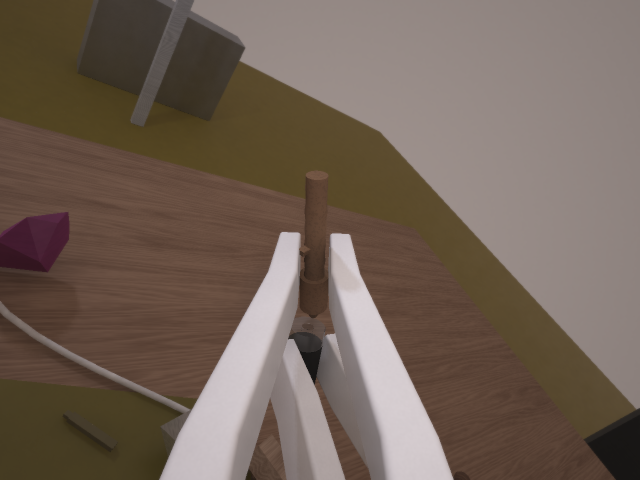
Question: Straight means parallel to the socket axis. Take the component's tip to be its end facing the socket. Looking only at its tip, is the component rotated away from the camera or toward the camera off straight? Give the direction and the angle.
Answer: Away from the camera, 15°
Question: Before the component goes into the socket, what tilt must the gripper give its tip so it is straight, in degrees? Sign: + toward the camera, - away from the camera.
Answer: +15°
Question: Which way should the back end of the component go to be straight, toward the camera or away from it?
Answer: Away from the camera, by 15°.
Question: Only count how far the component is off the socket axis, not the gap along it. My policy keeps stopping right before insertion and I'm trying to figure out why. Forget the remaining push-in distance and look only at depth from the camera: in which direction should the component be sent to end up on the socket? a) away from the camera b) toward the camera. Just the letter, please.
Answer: b
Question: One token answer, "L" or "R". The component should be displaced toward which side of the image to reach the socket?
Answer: L
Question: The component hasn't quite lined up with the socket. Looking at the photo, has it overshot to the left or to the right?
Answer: It has overshot to the right.
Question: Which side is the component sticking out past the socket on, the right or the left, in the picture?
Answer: right
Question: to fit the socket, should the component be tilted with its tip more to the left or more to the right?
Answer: left
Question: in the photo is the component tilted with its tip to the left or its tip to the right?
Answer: right
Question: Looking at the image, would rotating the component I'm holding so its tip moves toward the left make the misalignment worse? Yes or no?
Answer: No
